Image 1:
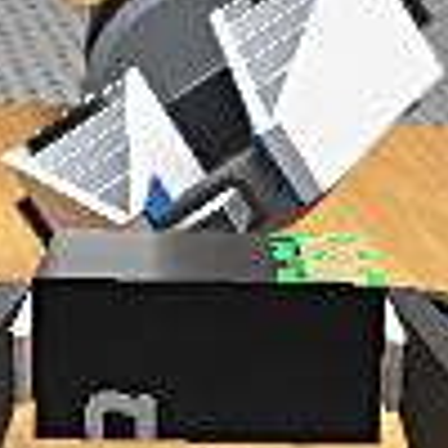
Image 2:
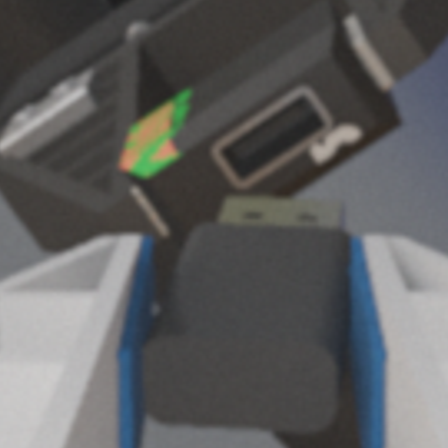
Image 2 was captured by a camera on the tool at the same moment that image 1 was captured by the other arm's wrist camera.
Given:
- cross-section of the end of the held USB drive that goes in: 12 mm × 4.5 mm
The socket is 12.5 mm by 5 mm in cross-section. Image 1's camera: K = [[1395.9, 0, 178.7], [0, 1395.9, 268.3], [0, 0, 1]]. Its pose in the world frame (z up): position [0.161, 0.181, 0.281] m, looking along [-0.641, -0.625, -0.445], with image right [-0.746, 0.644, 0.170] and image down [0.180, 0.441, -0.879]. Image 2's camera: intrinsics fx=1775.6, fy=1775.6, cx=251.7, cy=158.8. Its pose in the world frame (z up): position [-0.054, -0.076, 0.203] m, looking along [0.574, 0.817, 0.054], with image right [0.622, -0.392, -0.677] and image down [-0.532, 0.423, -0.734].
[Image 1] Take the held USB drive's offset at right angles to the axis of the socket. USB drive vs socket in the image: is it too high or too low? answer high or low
low

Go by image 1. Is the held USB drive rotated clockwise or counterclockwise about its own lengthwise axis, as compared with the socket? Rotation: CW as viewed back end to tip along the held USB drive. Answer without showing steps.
clockwise

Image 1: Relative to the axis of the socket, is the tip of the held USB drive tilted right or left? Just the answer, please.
left

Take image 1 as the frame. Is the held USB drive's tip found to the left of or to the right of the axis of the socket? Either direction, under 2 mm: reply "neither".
neither

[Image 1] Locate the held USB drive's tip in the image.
(193, 243)

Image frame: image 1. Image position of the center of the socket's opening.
(190, 291)

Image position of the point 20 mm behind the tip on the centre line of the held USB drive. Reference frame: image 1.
(216, 213)

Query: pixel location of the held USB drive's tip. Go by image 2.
(285, 218)

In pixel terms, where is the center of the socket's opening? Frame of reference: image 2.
(272, 137)

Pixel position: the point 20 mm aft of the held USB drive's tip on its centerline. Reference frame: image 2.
(263, 294)

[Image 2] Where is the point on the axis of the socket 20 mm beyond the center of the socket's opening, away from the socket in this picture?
(274, 180)

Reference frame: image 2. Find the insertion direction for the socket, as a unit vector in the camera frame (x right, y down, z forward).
[0.00, -0.24, 0.97]

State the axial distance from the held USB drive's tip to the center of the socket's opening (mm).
31

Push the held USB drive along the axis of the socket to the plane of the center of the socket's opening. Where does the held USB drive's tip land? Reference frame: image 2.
(281, 148)

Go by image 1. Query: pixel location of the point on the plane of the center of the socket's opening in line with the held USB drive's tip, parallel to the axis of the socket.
(189, 306)

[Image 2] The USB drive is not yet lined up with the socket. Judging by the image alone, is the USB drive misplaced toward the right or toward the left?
Toward the right
